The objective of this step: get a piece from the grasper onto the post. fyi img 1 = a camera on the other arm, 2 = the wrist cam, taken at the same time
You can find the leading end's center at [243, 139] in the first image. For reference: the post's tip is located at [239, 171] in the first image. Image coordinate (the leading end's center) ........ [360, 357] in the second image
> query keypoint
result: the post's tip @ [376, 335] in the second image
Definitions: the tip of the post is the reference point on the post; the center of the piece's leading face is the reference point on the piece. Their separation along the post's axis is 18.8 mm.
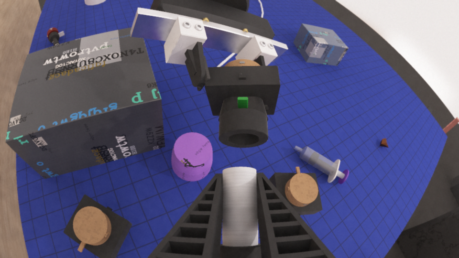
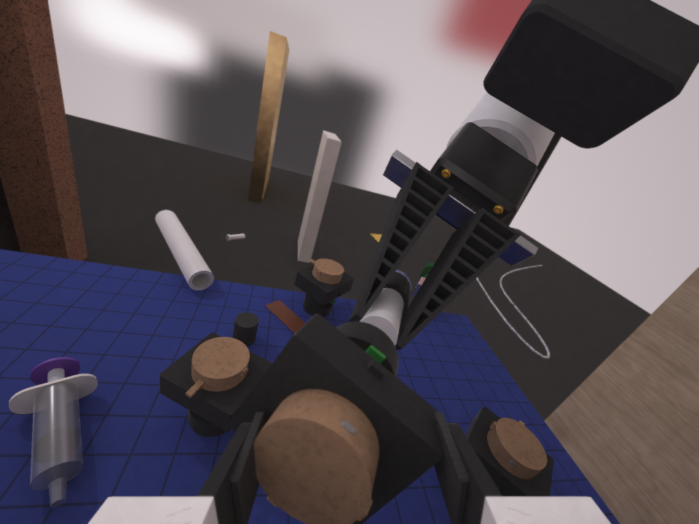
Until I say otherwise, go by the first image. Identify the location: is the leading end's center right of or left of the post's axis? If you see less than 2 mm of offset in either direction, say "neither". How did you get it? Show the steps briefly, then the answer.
Leading end at [243, 139], post at [239, 171]
Gap along the axis ≈ 18.8 mm
Pushed straight on, it lands at [244, 171]
Its miss has a component of 4.8 px right
Scale that way ≈ 1.83 px/mm
Offset = 4.8 / 1.83 = 2.6 mm
So: right
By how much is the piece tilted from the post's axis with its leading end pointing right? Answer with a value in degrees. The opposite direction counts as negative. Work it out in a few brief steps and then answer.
Leading end at [243, 139]
30 mm back along its center line: [242, 95]
If it were straight, that would be at [242, 95]
The difference has a component of 0.8 px right
At about 1.57 px/mm, that's 0.8 / 1.57 = 0.5 mm
Its back end leans asin(0.5 / 30) = 1° that way, so its leading end points left
So: -1
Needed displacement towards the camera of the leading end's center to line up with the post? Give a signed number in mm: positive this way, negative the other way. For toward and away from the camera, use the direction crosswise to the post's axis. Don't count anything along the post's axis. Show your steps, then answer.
The first image: leading end at [243, 139], post at [239, 171]
The second image: leading end at [360, 357], post at [376, 335]
Let g be the gap along the axis, d the offset away from the first image's camera, and s the offset to the right in the first image
s ≈ 2.6 mm
In the first image it looks 18.0 mm out along the axis: 0.97 g - 0.23 d = 18.0
In the second image it looks 9.5 mm out along the axis: 0.47 g + 0.83 d - 0.28 s = 9.5
Solving: g = 18.9 mm, d = 1.6 mm
So: +1.6
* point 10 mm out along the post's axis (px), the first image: [239, 153]
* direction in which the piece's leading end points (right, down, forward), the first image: [-0.01, 0.91, -0.41]
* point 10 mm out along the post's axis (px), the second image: [372, 346]
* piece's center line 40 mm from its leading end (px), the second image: [323, 441]
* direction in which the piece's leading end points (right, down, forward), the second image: [0.26, -0.21, 0.94]
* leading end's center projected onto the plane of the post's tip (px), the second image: [369, 334]
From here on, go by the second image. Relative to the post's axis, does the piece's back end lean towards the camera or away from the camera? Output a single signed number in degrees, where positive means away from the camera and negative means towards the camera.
0
